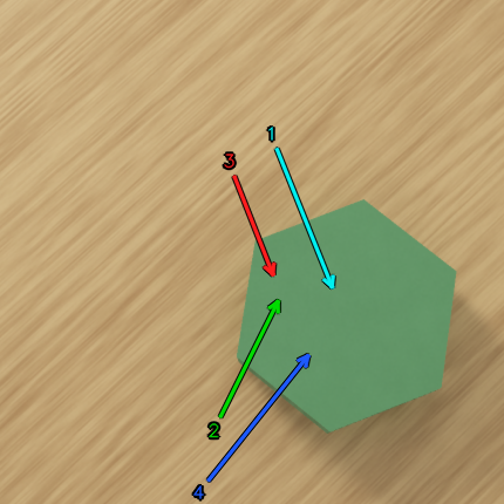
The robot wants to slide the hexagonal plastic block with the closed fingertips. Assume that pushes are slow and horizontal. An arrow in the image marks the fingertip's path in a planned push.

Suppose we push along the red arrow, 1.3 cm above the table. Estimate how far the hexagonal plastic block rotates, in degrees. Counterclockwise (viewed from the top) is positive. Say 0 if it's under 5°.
8
